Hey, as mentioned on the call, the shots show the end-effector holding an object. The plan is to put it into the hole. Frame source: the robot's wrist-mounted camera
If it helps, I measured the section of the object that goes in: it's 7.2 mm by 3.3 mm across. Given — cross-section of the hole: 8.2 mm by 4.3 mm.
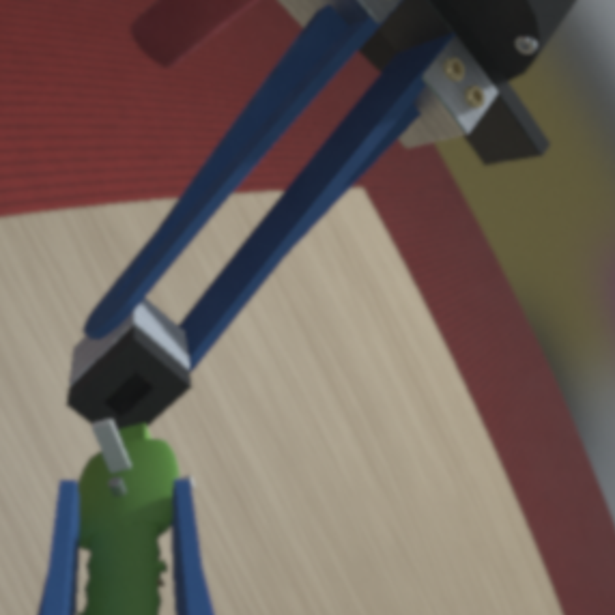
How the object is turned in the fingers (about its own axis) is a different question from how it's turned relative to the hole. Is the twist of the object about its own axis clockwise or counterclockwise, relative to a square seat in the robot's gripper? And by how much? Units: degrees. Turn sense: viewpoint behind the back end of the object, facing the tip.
counterclockwise, 18.5°
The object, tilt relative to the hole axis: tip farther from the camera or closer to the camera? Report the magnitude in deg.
closer, 3.3°
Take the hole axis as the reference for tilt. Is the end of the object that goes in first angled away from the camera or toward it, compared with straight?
toward
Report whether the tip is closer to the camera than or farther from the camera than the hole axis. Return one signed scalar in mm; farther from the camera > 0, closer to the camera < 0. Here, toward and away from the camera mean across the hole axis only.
3.8
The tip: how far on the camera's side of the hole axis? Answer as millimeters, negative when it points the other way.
-3.8
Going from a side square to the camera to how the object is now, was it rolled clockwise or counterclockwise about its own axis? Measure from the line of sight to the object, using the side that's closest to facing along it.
counterclockwise
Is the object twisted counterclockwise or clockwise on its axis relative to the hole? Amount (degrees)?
clockwise, 28.5°
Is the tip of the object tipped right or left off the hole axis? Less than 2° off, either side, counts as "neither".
neither
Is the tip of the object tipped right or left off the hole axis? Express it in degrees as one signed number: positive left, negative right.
-1.3
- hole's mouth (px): (128, 396)
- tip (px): (128, 435)
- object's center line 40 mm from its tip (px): (121, 614)
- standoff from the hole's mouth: 6.5 mm
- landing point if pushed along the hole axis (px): (128, 415)
